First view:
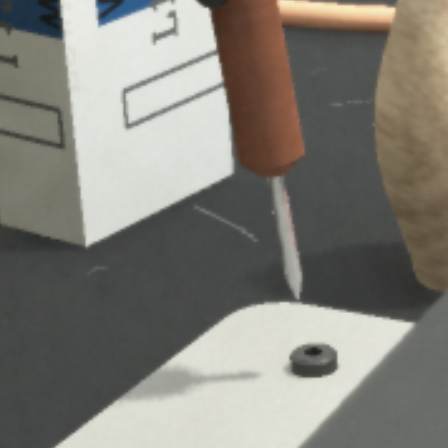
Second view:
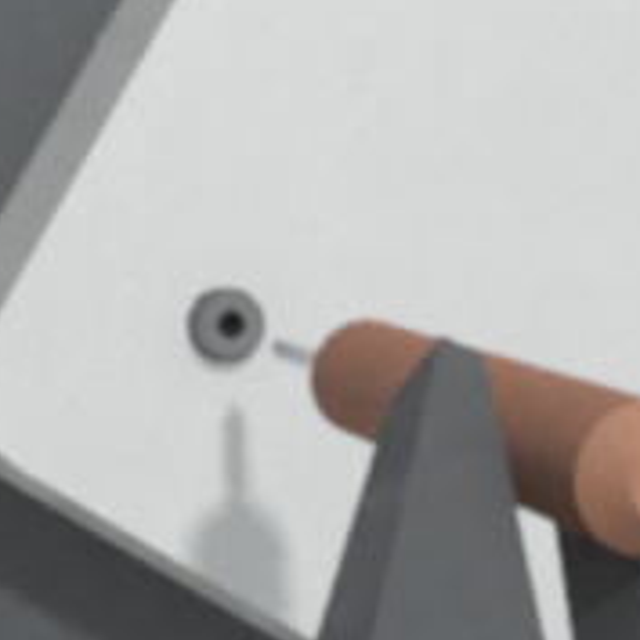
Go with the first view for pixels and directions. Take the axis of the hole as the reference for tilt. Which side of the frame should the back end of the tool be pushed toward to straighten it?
Right

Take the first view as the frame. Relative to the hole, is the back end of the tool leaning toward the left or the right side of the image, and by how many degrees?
Toward the left side, 6 degrees

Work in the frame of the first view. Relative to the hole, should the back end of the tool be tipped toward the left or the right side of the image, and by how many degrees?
Toward the right side, 6 degrees

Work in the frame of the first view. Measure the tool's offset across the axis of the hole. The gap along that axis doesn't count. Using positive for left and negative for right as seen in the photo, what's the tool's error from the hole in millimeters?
+1 mm

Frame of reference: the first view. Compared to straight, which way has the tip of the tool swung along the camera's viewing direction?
Toward the camera

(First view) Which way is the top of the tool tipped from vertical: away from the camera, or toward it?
away

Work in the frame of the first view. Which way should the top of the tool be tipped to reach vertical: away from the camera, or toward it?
toward
